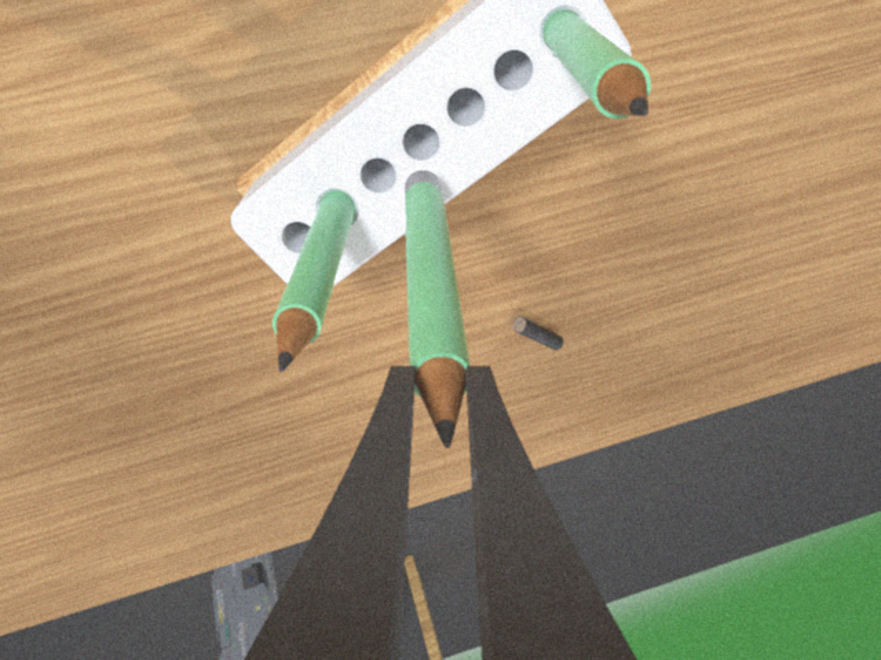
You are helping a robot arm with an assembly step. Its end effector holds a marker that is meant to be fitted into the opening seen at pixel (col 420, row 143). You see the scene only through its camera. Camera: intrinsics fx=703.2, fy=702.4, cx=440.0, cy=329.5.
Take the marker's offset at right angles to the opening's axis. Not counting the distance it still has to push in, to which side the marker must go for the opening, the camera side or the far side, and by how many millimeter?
To the camera side, 12.1 mm.

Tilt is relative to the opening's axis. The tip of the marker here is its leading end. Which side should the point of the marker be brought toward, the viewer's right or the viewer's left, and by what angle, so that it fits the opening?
The viewer's right, 3.2°

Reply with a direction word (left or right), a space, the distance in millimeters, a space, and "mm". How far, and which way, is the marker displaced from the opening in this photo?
right 1.8 mm
